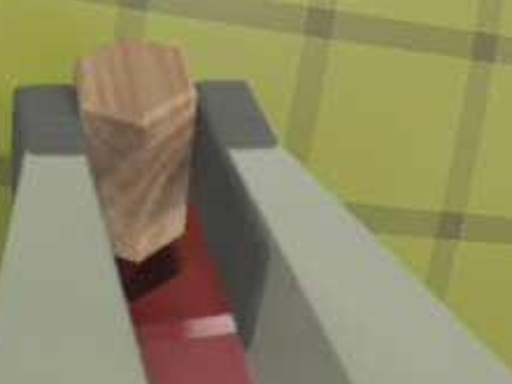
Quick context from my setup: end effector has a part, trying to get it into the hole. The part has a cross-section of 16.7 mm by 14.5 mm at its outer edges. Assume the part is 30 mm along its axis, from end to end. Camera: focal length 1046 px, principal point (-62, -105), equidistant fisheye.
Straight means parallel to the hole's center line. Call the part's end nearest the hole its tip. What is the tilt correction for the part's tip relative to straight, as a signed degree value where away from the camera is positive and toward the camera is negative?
-7°
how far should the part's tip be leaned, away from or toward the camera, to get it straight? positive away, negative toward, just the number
-7°
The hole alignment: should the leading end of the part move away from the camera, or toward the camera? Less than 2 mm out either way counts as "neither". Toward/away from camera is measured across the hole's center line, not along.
Away
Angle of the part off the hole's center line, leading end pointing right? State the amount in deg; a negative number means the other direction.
0
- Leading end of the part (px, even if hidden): (129, 219)
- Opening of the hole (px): (124, 254)
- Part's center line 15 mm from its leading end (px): (131, 151)
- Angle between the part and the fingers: 75°
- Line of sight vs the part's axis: 38°
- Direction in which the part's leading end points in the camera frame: [0.10, 0.82, 0.56]
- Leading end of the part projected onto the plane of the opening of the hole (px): (127, 275)
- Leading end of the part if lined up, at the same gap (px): (126, 198)
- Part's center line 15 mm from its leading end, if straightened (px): (131, 141)
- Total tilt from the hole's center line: 7°
